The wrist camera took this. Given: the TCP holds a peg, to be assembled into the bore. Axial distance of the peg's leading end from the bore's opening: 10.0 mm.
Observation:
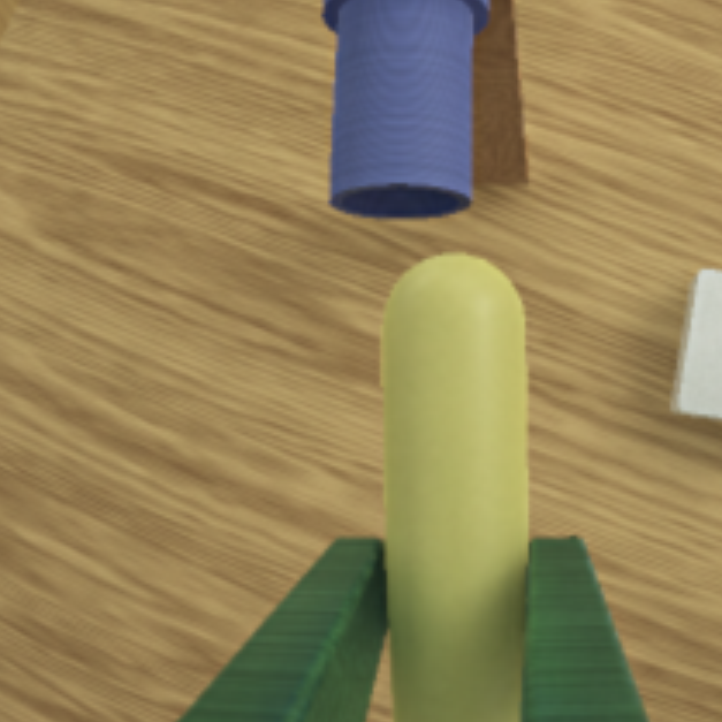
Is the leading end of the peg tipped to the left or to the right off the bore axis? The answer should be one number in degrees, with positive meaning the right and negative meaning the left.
0

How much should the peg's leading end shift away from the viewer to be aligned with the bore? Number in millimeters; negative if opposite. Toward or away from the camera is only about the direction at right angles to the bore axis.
18

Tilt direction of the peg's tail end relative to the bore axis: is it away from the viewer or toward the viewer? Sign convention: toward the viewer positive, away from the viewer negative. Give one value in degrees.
0

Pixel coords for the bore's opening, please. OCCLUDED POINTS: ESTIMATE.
[400, 203]

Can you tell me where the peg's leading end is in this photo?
[453, 256]

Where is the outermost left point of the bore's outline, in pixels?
[341, 203]

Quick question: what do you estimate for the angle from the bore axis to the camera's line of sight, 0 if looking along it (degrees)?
75

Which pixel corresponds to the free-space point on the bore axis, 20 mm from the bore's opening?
[399, 375]

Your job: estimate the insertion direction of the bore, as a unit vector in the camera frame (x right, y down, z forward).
[-0.02, -1.00, 0.07]

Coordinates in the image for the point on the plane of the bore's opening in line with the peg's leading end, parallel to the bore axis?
[454, 155]

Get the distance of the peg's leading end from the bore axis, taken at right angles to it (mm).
19
